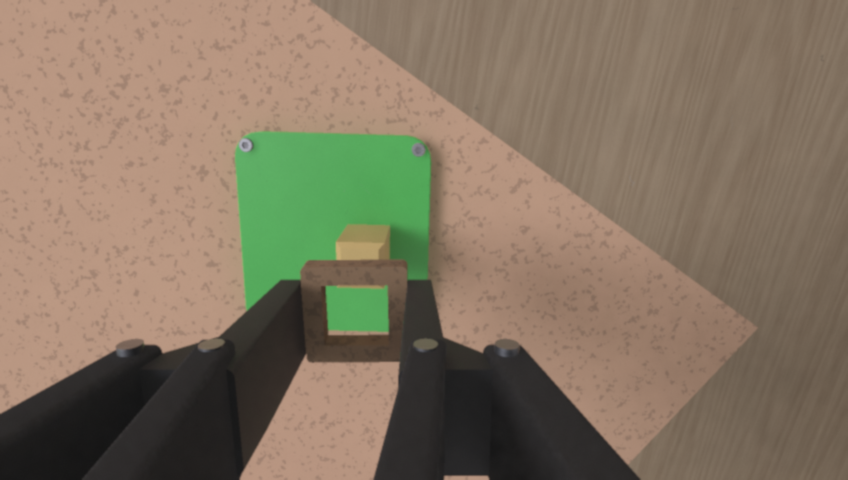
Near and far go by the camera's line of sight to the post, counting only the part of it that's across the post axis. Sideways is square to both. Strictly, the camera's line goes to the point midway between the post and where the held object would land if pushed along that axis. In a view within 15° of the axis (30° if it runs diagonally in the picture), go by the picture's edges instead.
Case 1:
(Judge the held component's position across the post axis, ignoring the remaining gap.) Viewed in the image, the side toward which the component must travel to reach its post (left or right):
Left
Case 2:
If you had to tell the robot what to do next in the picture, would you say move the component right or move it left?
I'd say move it left.
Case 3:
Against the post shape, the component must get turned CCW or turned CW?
CW
